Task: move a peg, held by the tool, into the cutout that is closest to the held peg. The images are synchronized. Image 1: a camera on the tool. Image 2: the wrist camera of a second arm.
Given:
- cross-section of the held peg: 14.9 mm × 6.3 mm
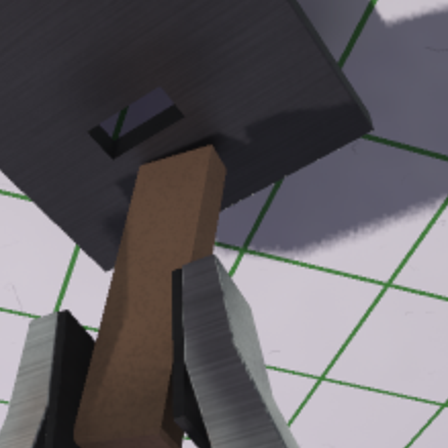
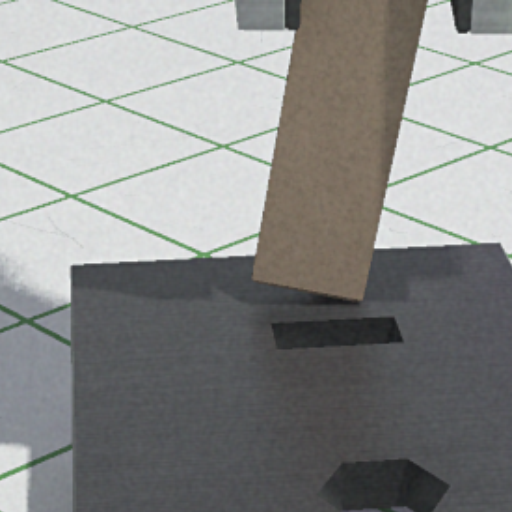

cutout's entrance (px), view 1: [135, 124]
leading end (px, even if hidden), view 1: [183, 165]
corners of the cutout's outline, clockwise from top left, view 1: [86, 131], [159, 85], [185, 116], [112, 160]
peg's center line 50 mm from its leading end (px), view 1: [136, 391]
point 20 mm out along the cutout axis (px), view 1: [132, 192]
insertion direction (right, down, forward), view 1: [0.03, -0.70, 0.72]
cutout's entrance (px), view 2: [336, 332]
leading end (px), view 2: [306, 285]
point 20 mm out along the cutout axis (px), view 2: [337, 181]
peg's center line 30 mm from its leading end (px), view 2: [351, 58]
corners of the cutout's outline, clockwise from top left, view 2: [270, 323], [394, 316], [404, 342], [277, 349]
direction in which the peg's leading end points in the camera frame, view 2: [-0.19, 0.80, 0.57]
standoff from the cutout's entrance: 1.5 mm
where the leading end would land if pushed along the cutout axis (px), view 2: [307, 296]
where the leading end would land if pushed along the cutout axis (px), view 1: [183, 160]
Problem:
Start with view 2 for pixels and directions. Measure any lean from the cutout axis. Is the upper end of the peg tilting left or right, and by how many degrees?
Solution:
Right, 11 degrees
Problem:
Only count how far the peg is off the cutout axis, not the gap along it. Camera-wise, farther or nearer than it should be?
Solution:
Farther
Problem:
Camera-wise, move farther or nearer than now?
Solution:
Nearer
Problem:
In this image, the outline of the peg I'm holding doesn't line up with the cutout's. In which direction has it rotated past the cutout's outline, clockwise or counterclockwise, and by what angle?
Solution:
Clockwise, 8°.
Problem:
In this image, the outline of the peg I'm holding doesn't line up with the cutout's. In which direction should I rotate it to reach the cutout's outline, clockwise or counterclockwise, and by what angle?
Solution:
Counterclockwise, 8°.
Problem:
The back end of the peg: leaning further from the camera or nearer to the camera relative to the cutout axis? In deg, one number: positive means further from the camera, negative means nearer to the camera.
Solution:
2
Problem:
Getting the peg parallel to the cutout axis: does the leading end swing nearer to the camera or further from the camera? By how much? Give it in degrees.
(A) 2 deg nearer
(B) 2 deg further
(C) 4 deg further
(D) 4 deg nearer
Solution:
B
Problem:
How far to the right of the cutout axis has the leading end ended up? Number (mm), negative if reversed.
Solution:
-3.9
